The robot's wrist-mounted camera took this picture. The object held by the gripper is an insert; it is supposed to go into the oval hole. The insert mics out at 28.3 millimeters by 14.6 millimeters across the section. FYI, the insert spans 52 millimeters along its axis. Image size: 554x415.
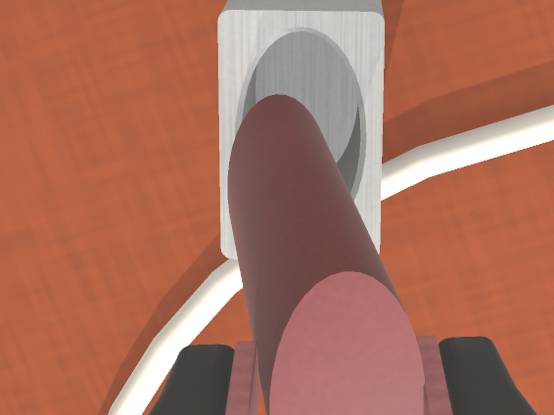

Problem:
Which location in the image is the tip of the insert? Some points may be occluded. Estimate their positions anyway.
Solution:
(280, 192)
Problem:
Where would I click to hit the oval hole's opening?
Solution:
(300, 138)
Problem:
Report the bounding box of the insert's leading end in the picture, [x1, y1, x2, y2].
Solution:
[227, 95, 332, 284]
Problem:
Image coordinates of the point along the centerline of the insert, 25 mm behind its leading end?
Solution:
(306, 276)
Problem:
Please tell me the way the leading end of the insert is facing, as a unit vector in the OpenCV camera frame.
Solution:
[-0.16, -0.25, 0.95]
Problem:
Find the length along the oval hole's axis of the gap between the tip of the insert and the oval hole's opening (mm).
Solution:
3.9 mm
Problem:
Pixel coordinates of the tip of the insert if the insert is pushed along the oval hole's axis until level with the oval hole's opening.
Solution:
(282, 181)
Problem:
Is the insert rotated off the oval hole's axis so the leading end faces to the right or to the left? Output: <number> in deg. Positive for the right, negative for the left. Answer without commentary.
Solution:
-10
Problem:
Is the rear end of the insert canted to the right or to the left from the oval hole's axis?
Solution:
right
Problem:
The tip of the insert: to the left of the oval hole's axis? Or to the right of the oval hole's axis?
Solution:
left
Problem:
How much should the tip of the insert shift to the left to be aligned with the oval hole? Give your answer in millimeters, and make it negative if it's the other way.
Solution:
-1.7
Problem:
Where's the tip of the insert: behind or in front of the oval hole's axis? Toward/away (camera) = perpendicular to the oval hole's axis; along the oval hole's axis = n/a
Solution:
behind
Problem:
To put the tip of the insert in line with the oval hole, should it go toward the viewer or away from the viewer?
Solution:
toward
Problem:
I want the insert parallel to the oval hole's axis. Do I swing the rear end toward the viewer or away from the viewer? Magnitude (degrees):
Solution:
0°
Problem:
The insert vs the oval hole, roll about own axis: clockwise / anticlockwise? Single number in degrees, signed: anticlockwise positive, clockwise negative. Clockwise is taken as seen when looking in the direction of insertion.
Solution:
2
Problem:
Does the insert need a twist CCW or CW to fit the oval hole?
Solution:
It needs a 2° twist CW.
